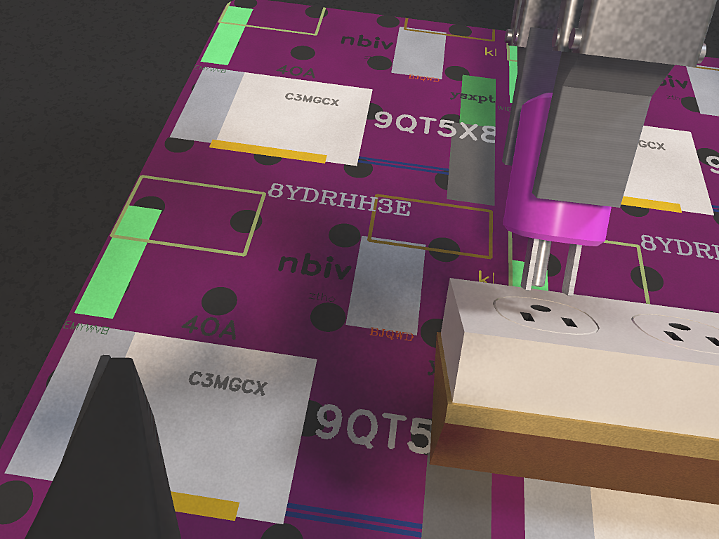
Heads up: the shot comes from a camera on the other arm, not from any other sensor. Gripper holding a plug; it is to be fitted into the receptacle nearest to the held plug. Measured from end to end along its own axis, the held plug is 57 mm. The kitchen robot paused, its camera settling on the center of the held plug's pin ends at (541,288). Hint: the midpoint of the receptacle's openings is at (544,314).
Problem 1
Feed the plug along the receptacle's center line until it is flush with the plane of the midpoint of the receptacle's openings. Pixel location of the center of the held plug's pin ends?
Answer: (536,313)
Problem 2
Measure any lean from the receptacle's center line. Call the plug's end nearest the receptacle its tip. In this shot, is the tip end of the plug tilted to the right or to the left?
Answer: It's tilted to the right.
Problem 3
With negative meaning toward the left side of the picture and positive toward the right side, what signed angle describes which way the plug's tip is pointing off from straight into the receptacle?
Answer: +2°
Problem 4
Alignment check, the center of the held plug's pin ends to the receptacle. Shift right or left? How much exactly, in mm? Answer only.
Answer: 2.4 mm right
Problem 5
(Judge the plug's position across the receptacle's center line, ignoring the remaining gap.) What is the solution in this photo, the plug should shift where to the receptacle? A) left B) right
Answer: B
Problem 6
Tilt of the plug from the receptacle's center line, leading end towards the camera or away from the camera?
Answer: towards
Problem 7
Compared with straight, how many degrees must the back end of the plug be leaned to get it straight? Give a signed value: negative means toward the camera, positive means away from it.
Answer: -6°
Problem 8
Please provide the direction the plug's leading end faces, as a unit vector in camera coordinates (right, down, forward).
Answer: [-0.13, 0.98, 0.14]
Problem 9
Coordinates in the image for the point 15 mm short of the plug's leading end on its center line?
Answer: (549,240)
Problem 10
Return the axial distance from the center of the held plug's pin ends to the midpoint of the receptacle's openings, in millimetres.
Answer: 7.9
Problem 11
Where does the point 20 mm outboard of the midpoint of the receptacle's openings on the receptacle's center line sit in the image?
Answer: (557,252)
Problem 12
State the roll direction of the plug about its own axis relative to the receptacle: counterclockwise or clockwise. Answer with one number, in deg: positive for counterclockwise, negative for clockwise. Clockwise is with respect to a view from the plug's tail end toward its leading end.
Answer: +3
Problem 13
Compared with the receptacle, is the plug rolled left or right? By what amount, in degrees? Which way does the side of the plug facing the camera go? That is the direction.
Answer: 3° right
